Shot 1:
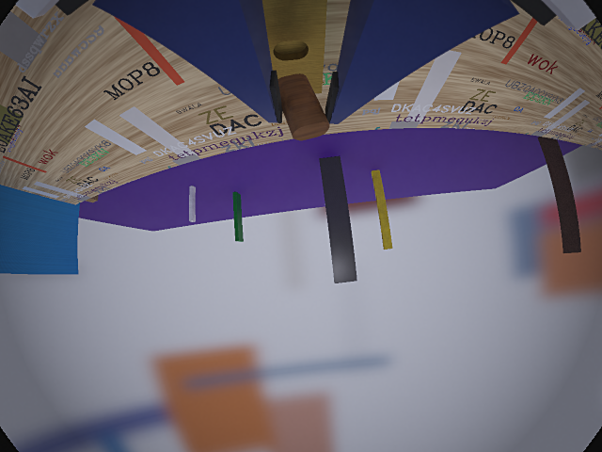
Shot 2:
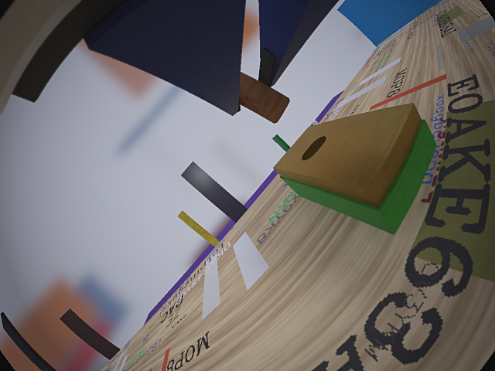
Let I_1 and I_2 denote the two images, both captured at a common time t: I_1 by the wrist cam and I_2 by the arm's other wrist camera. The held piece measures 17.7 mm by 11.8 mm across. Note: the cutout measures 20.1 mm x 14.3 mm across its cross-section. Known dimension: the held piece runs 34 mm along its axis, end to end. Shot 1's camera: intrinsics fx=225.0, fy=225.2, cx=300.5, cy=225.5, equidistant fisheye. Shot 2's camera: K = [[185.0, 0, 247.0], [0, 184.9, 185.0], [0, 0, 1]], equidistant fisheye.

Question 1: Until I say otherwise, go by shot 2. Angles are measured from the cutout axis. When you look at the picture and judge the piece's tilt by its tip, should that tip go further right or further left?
The tip should go further left.
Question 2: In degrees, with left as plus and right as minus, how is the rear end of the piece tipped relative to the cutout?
+14°
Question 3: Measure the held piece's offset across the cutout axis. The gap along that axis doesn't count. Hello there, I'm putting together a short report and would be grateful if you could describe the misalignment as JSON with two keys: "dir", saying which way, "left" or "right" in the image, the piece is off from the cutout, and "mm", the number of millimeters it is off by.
{"dir": "right", "mm": 1.5}
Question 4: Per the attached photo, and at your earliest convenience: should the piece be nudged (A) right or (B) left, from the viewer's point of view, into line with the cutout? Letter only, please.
B
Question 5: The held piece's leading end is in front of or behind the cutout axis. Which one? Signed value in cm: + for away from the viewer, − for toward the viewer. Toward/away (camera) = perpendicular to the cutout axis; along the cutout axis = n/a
0.35
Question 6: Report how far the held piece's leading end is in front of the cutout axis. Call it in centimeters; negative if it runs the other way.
-0.35
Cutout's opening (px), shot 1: (290, 50)
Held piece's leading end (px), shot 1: (289, 81)
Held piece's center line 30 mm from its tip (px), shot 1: (309, 126)
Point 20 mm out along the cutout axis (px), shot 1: (293, 69)
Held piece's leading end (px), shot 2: (283, 111)
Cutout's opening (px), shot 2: (313, 147)
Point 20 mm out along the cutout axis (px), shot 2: (290, 122)
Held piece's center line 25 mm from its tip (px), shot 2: (244, 90)
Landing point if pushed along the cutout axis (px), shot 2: (314, 144)
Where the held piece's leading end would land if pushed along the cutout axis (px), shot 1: (286, 54)
